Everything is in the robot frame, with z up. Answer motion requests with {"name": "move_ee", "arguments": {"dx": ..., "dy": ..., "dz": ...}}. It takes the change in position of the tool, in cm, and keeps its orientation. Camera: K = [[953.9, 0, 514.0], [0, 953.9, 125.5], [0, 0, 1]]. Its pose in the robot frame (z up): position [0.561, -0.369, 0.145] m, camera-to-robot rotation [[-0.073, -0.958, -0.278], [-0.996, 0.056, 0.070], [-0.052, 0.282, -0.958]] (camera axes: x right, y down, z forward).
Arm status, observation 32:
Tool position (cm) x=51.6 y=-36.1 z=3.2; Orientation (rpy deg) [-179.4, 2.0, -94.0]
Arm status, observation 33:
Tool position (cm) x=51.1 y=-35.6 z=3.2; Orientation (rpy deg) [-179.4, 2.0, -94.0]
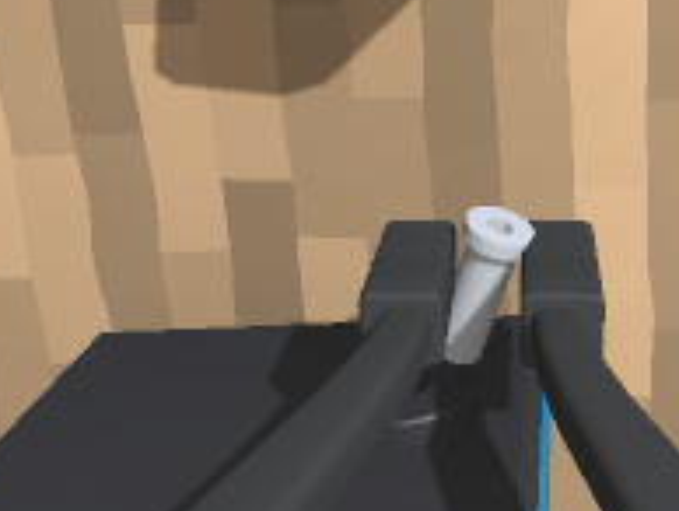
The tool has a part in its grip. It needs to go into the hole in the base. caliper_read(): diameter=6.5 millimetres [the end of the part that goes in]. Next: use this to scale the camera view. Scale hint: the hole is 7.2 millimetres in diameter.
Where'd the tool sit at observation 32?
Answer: x=51.6 y=-36.1 z=3.2

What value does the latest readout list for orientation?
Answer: [-179.4, 2.0, -94.0]
